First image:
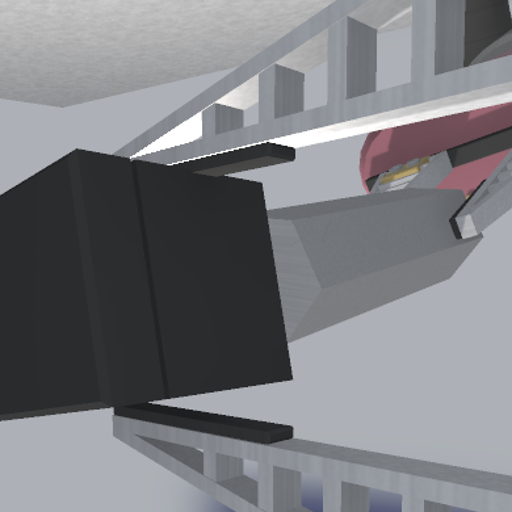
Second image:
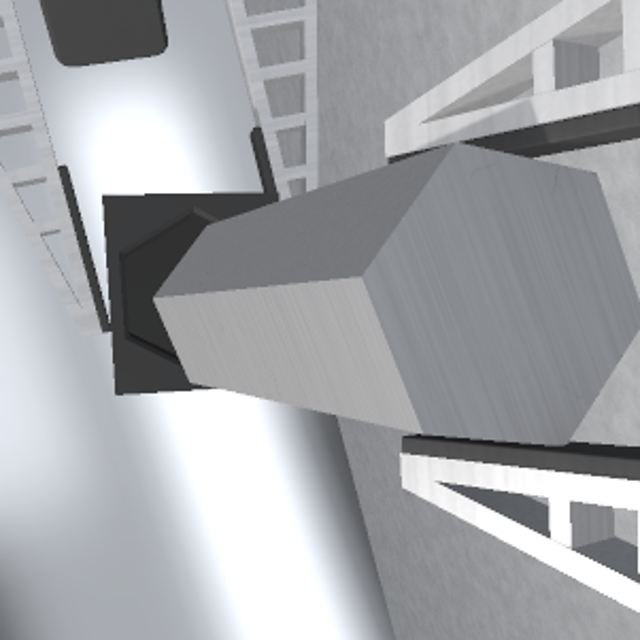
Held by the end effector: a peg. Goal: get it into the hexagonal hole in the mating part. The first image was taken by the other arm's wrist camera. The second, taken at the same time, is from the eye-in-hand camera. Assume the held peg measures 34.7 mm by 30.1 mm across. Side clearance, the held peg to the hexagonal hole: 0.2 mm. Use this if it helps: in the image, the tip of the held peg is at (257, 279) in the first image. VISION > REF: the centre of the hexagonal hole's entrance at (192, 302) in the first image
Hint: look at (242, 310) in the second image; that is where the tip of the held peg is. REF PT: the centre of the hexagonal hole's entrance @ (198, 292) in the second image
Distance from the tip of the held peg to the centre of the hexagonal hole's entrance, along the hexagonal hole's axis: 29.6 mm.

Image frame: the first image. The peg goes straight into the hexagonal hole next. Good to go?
Not yet. Tilt the peg's rear end 10° toward the bottom of the picture, pivoting on its leading end. Turn it 20° clockwise, as seen from its rear end. Move the peg 0.005 m toward the bottom of the picture and 0.005 m toward the viewer. Then guide it straight in.
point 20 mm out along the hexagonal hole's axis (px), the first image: (249, 301)
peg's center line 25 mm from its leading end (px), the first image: (310, 265)
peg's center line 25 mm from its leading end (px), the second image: (281, 308)
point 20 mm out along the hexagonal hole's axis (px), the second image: (205, 291)
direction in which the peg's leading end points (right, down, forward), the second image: [-0.42, -0.06, 0.91]
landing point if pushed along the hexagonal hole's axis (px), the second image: (228, 308)
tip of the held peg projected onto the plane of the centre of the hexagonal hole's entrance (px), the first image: (175, 278)
